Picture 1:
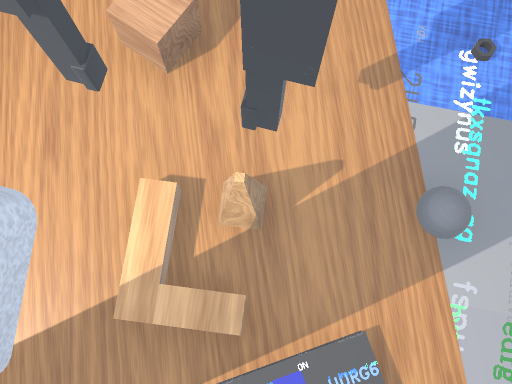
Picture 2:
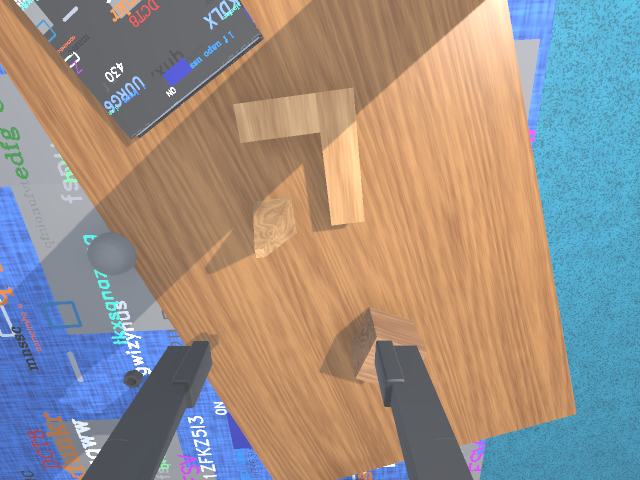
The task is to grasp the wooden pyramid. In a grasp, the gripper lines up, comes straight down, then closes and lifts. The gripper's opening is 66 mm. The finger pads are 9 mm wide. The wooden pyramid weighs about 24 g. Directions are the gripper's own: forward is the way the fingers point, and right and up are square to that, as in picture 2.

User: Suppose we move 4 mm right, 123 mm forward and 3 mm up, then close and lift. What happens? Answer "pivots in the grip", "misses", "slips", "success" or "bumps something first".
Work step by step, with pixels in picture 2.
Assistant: Open fingertips: [266, 239] and [354, 238]
Their height above the table: 55 mm
Way in: a finger hits the wooden pyramid at [256, 257].
Answer: bumps something first
